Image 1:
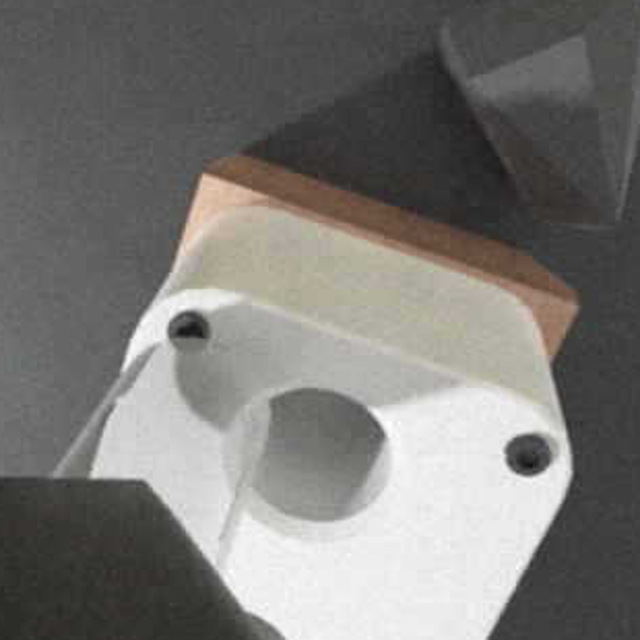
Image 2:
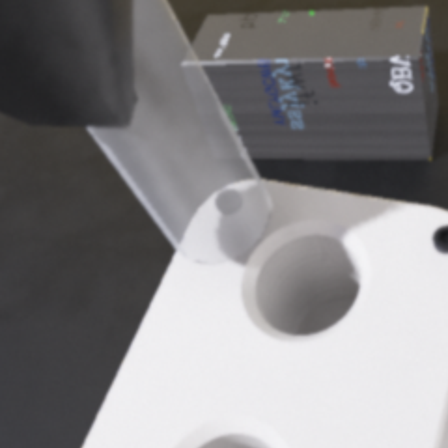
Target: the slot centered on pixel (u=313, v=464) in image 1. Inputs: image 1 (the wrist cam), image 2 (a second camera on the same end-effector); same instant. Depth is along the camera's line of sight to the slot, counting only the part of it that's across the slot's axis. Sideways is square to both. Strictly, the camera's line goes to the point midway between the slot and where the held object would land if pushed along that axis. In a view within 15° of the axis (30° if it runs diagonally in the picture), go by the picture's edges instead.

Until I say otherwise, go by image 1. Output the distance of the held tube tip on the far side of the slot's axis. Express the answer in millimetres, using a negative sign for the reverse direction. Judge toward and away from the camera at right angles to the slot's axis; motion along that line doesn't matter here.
-5.1
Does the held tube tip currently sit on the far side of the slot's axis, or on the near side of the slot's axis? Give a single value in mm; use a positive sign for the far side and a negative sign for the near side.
-5.1
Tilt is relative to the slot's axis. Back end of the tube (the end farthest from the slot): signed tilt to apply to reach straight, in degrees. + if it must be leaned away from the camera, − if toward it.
2°
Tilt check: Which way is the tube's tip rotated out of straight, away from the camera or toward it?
The tip is rotated 2° away from the camera.
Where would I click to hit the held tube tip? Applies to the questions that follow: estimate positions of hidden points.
(193, 406)
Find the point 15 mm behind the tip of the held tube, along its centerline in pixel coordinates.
(159, 477)
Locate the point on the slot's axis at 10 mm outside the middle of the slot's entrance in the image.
(303, 516)
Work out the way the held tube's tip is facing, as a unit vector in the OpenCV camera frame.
[0.22, -0.33, 0.92]
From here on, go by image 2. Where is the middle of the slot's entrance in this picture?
(304, 278)
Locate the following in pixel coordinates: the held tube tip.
(223, 221)
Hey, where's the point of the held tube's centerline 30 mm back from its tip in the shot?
(140, 88)
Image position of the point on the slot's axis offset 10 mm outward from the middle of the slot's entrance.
(285, 244)
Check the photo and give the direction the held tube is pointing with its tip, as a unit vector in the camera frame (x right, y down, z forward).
[0.24, 0.65, 0.72]
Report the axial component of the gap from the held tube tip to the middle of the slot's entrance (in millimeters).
4.7 mm
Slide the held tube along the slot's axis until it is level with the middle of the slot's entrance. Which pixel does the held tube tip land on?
(233, 237)
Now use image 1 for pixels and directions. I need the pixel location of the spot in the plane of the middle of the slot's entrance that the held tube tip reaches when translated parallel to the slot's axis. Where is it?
(202, 386)
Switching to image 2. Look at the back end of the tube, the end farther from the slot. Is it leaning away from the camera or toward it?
Away
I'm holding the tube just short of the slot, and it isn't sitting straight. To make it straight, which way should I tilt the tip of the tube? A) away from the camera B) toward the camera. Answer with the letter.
A
